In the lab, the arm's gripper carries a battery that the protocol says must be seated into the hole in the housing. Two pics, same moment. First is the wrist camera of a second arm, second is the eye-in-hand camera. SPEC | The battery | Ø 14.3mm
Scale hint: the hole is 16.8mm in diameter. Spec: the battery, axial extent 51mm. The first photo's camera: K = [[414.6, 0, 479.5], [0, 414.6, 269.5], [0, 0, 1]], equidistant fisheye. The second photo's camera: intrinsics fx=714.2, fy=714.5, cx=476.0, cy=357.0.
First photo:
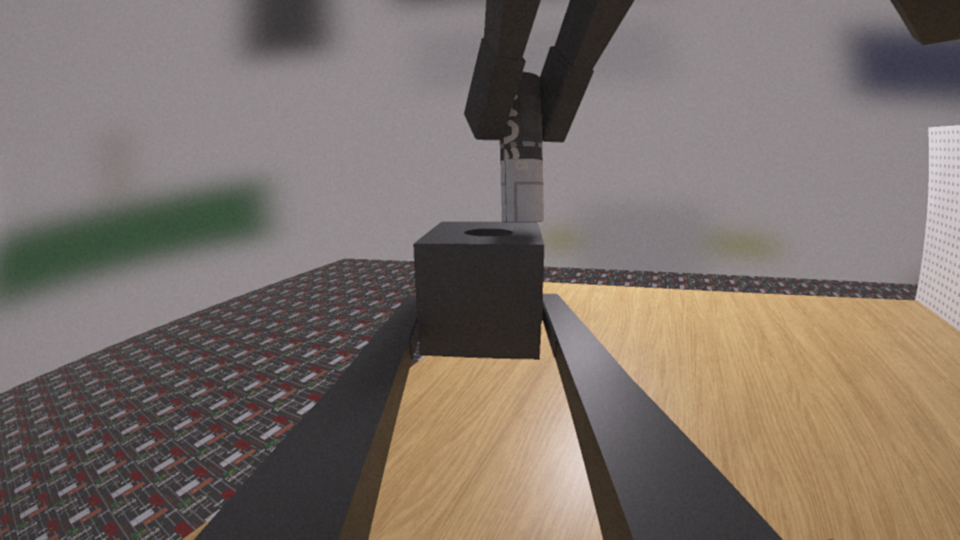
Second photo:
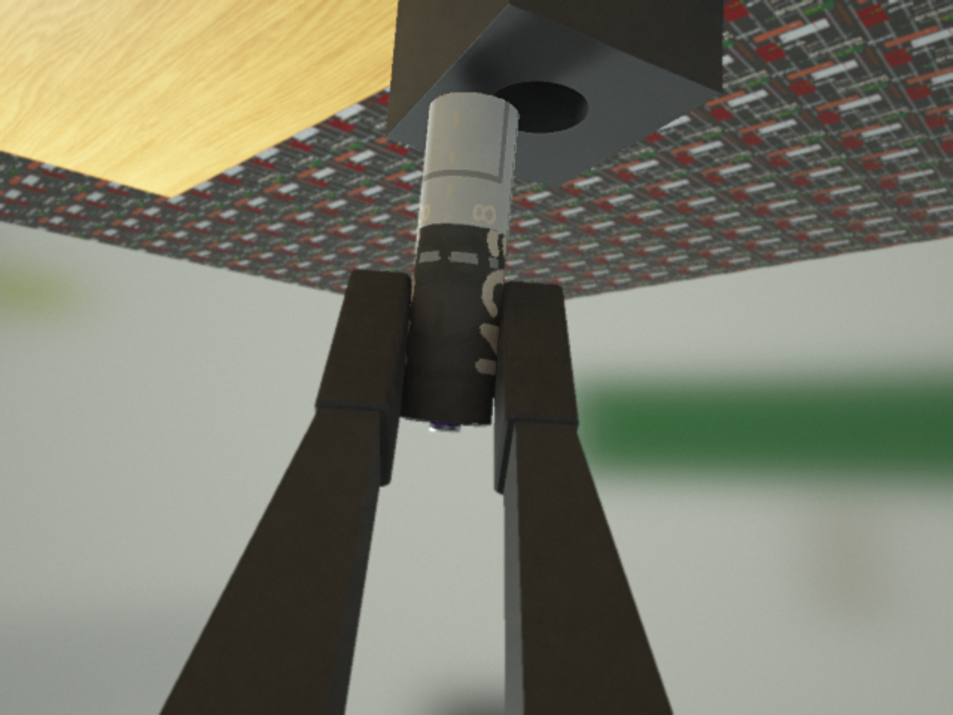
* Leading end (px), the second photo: (474, 110)
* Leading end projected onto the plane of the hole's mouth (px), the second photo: (475, 89)
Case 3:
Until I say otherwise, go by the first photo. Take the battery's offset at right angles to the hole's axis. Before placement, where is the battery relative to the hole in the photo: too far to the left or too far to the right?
It's too far to the right.
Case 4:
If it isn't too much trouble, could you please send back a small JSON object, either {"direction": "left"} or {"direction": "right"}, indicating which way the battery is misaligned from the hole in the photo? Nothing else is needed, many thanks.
{"direction": "right"}
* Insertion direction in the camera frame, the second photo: [0.07, -0.98, 0.17]
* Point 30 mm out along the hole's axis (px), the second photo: (528, 282)
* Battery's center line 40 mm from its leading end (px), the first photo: (519, 104)
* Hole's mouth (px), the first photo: (488, 232)
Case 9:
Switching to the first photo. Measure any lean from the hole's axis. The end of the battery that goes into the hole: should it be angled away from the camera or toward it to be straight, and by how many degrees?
Away from the camera, 6°
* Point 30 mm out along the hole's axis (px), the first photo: (488, 142)
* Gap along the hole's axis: 3.6 mm
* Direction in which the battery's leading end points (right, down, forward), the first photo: [0.02, 0.99, 0.16]
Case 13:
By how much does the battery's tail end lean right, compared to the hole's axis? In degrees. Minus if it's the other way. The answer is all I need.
-1
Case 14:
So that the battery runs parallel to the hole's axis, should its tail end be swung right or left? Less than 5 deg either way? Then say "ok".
ok
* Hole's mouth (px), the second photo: (538, 109)
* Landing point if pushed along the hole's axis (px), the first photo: (522, 232)
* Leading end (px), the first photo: (522, 221)
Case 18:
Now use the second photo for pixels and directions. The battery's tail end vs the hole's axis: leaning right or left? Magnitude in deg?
Left, 1 deg
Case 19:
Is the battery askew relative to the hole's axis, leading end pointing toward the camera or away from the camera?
Toward
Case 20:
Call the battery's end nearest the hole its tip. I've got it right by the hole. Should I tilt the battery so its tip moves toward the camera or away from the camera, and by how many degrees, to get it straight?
Tip away from the camera, 6°
